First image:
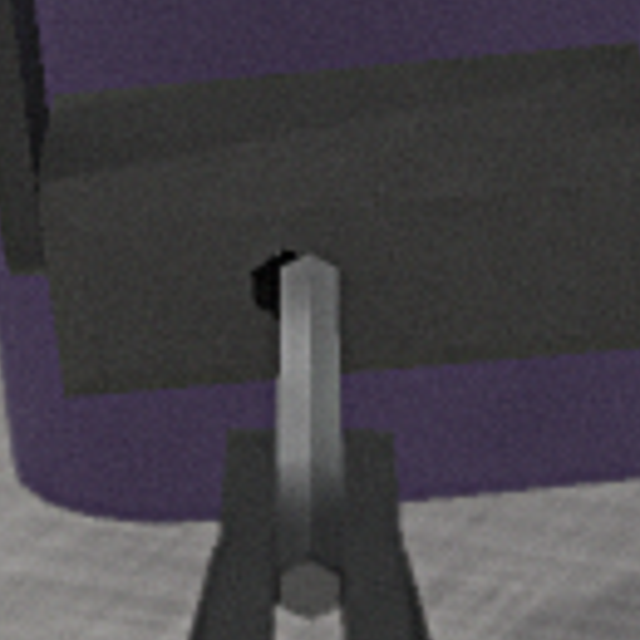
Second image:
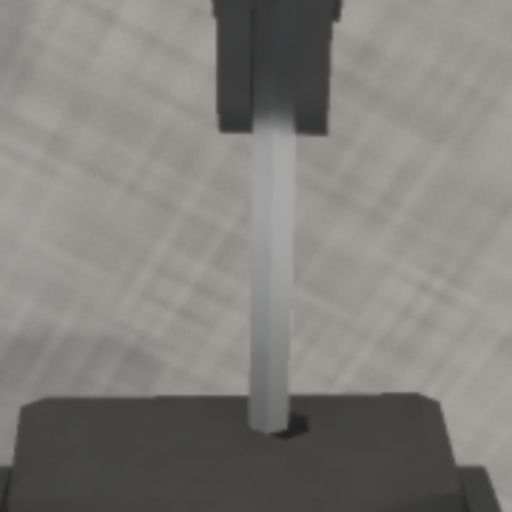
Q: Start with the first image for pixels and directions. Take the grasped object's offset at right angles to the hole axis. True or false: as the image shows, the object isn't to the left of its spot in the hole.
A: True
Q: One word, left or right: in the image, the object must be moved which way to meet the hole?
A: left
